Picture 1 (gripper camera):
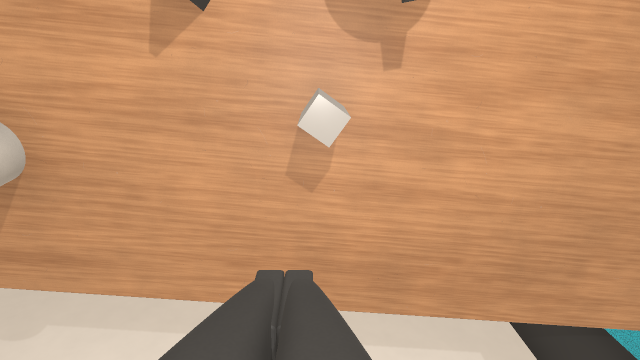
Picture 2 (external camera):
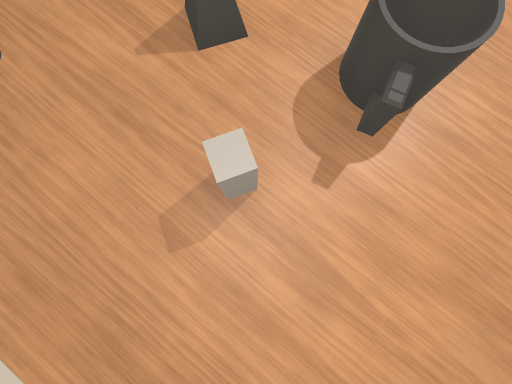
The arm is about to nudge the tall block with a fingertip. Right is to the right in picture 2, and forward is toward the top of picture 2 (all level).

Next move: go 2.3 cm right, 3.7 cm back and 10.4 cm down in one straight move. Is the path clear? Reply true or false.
true
